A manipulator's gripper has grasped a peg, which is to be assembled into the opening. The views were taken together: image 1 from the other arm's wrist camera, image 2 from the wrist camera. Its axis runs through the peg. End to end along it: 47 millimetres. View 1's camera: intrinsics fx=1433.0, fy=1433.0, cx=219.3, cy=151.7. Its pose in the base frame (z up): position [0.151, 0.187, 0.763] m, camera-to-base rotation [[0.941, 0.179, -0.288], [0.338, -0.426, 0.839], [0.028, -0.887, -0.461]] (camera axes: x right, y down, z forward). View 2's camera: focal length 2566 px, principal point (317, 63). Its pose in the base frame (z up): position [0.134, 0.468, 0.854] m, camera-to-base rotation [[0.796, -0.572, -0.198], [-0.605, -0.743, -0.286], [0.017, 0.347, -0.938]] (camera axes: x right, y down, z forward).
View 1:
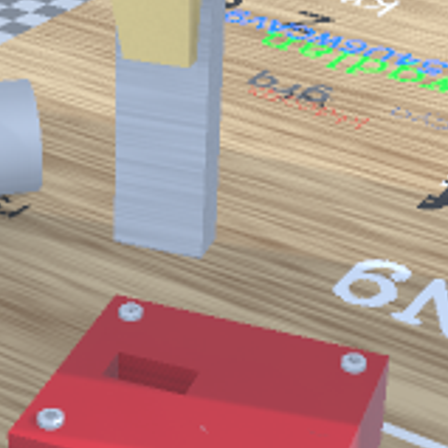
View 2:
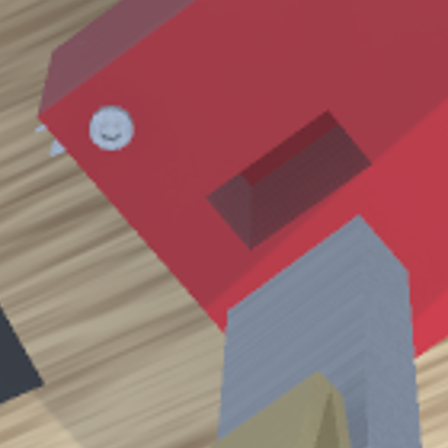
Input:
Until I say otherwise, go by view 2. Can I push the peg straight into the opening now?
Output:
No. Shift the peg 0.25 cm to the left and 0.11 cm further from the camera. Then slide it straight in.
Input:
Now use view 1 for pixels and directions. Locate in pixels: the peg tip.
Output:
(165, 242)
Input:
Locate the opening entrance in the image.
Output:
(150, 373)
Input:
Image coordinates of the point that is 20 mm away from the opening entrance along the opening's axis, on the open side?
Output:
(151, 280)
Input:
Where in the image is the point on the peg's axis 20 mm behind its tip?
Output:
(167, 137)
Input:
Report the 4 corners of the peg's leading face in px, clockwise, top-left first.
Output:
(132, 227), (210, 242), (198, 258), (119, 242)
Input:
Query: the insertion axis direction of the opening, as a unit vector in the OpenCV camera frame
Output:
[-0.03, 0.89, 0.46]
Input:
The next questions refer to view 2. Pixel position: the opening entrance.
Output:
(288, 180)
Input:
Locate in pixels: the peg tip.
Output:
(317, 288)
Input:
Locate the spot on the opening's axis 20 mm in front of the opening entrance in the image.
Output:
(289, 261)
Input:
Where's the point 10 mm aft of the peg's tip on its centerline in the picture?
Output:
(317, 333)
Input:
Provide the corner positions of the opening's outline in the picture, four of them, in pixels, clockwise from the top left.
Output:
(205, 197), (327, 109), (372, 164), (250, 250)
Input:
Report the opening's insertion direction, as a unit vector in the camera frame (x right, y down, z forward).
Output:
[-0.02, -0.35, 0.94]
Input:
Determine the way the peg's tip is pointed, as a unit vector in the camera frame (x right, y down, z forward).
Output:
[0.00, -0.32, 0.95]
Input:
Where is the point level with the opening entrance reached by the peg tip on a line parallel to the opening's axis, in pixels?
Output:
(312, 170)
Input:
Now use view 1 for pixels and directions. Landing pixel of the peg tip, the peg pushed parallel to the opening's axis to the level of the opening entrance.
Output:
(163, 378)
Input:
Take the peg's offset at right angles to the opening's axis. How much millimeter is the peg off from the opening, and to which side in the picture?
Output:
2.3 mm to the right
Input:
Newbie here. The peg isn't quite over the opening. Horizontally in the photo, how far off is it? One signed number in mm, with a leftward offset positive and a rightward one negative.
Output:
-2.3 mm
